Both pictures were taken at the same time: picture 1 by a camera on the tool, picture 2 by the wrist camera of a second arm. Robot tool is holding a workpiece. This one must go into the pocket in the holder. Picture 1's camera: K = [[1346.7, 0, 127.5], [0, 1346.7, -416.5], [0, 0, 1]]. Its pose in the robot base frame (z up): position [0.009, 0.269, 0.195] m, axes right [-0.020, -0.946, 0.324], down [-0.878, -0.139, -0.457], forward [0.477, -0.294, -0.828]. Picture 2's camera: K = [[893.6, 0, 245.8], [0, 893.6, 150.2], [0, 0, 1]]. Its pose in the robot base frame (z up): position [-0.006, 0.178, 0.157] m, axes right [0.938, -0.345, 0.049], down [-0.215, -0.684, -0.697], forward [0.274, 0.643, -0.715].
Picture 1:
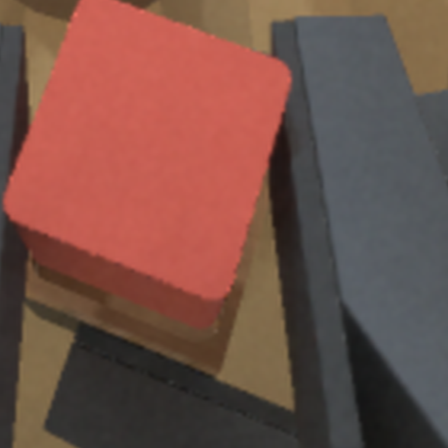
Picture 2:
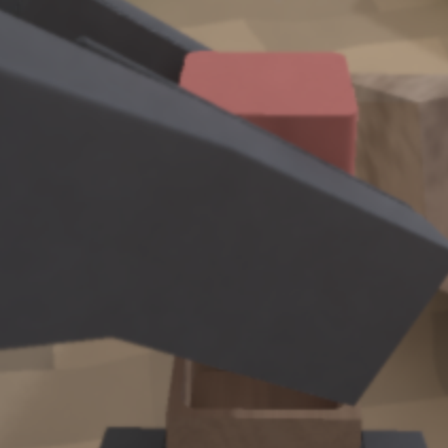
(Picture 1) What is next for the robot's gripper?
It's lined up and straight, so push it straight in.

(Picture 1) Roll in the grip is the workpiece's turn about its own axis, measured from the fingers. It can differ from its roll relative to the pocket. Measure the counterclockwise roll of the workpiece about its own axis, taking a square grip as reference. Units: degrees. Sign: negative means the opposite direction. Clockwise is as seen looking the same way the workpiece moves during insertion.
-20.8
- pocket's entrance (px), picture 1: (149, 207)
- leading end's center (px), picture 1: (150, 194)
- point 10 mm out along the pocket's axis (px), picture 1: (149, 189)
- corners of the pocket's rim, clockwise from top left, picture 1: (94, 78), (270, 145), (211, 349), (23, 271)
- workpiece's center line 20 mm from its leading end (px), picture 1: (150, 148)
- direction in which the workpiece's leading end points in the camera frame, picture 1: [0.01, 0.54, 0.84]
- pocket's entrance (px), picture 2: (263, 354)
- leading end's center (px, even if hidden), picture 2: (263, 293)
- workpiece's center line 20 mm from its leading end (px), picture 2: (265, 116)
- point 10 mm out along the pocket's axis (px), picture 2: (264, 276)
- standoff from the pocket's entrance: 8 mm
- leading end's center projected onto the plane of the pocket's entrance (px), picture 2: (263, 355)
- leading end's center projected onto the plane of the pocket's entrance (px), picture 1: (150, 208)

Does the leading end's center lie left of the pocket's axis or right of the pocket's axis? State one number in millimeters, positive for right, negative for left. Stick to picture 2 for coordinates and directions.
0
